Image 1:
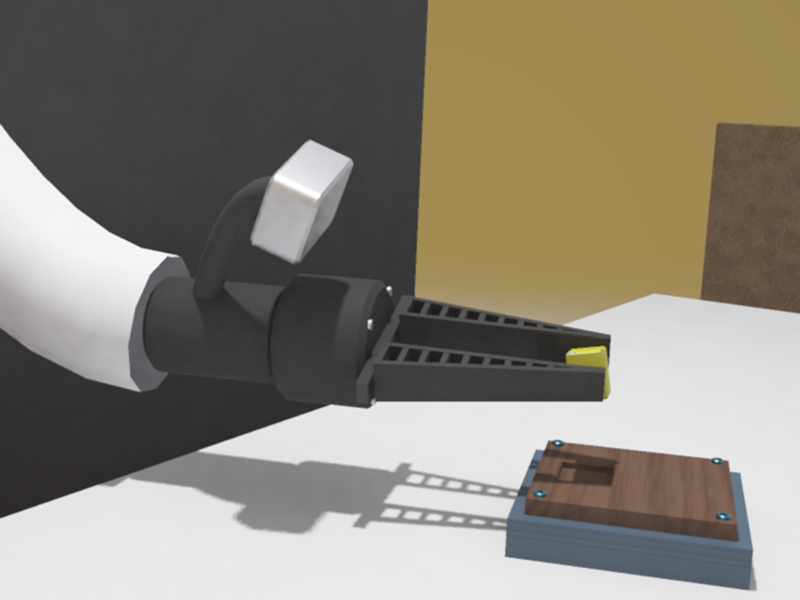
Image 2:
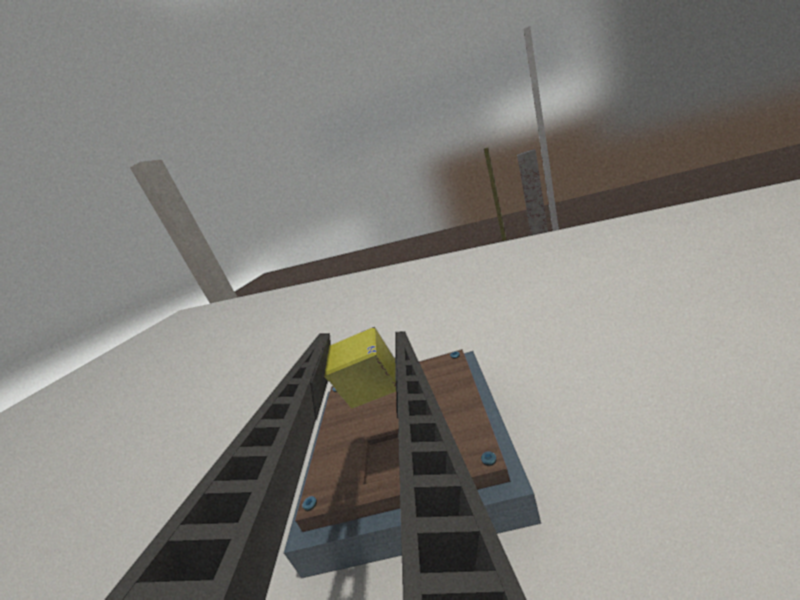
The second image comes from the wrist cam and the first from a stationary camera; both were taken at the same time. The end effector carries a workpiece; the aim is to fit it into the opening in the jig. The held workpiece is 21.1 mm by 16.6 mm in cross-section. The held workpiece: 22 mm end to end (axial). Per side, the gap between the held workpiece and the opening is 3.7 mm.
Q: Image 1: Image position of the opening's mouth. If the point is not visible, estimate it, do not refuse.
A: (585, 471)
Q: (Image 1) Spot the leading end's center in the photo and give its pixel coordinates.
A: (591, 398)
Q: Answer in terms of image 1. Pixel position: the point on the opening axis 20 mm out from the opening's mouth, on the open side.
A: (588, 430)
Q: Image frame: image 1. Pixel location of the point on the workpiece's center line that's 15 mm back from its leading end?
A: (587, 365)
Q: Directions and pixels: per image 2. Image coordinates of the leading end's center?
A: (375, 385)
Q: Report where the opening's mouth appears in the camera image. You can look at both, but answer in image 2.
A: (394, 451)
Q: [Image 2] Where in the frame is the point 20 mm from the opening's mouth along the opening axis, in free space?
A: (379, 418)
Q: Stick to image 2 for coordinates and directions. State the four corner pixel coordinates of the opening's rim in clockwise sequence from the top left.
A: (366, 439), (422, 424), (427, 466), (362, 482)
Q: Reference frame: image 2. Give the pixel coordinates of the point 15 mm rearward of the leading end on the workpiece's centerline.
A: (358, 361)
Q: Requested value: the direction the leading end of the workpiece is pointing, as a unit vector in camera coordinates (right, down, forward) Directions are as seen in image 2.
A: [0.41, 0.75, 0.52]
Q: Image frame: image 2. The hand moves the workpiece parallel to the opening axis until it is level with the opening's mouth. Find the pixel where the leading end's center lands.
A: (402, 448)
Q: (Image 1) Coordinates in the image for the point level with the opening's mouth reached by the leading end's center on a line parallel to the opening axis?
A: (585, 474)
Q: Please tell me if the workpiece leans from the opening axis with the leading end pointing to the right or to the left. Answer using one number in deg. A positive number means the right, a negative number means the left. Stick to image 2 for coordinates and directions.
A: +10
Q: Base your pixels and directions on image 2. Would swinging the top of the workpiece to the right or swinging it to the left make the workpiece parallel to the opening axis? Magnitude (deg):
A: 10° right
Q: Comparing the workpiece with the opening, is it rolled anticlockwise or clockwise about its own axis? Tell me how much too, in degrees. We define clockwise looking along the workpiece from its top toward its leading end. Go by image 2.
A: 0°
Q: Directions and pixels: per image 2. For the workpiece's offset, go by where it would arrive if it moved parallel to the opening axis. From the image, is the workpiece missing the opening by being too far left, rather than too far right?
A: No
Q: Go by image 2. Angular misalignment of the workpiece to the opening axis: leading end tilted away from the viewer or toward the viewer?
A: Away
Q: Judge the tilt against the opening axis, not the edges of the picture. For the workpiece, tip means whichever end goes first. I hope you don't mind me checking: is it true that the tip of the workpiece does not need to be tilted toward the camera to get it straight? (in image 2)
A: No
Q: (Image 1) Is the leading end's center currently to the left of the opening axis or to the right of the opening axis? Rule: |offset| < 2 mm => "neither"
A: neither
